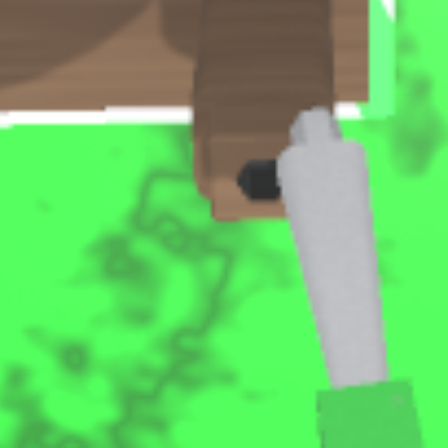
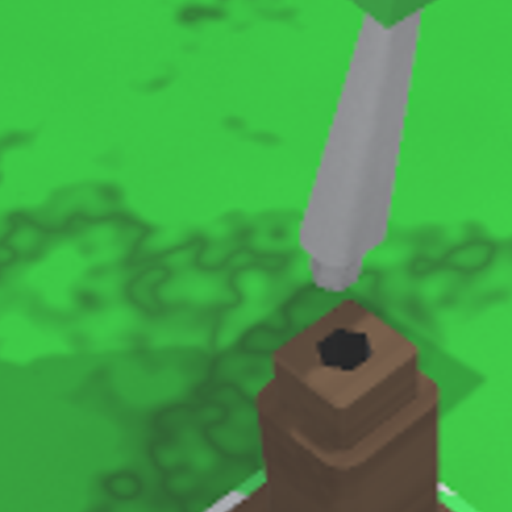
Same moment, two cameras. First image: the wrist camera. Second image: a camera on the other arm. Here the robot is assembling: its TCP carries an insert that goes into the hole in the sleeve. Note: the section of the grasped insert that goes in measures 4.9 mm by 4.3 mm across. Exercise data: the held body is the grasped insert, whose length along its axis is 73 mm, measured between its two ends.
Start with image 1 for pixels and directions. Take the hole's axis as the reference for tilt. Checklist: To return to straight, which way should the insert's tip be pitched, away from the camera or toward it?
The tip should be pitched 10.2° away from the camera.
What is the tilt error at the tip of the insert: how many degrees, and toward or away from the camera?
10.2° toward the camera
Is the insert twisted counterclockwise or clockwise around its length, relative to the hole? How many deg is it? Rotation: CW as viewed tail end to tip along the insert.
counterclockwise, 2.5°
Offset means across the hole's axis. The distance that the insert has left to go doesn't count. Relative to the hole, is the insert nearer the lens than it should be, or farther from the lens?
Nearer
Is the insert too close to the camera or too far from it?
Too close
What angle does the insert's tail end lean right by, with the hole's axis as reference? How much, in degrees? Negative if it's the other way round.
6.2
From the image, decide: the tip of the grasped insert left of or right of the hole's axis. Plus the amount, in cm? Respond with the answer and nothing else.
right, 0.51 cm
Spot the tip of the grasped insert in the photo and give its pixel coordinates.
(314, 125)
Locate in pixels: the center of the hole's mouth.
(263, 180)
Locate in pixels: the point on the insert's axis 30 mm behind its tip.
(356, 359)
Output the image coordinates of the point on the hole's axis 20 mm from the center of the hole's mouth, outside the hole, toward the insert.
(259, 302)
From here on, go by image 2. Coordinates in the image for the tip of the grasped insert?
(333, 274)
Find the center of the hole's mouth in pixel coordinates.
(344, 349)
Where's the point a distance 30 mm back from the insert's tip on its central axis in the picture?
(387, 38)
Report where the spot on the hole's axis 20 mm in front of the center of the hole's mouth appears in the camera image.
(335, 193)
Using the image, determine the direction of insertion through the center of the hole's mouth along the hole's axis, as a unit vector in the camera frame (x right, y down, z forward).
[0.03, 0.59, 0.81]
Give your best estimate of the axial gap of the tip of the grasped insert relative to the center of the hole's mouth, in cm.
0.14 cm
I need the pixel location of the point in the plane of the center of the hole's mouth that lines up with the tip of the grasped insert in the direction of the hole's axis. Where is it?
(333, 284)
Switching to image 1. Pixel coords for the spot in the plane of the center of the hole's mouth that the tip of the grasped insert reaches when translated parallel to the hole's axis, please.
(314, 117)
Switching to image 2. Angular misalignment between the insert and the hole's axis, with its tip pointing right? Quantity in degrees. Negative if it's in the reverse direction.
-11.2
